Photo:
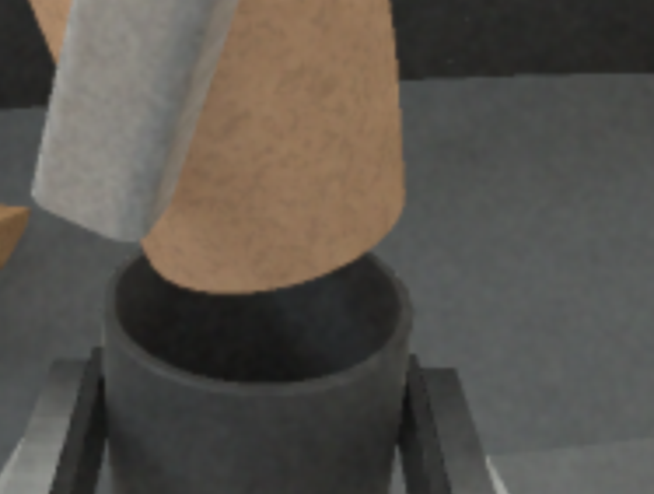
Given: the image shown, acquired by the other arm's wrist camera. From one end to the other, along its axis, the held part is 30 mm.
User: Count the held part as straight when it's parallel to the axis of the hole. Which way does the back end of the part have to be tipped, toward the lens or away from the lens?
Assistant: Away from the lens

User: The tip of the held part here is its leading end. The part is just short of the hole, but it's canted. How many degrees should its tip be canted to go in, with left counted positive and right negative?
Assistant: +15.1°

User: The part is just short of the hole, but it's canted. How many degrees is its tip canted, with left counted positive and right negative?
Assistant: -15.1°

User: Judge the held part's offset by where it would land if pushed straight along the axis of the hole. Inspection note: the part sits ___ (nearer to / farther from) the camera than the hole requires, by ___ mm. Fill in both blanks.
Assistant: Nearer to, 3 mm

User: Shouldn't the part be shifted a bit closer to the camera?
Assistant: No

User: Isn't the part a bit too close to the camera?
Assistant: Yes

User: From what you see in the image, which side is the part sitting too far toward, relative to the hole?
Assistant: The right

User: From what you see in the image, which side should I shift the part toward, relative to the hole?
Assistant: The left

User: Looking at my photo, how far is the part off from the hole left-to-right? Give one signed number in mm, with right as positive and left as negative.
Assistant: +1 mm
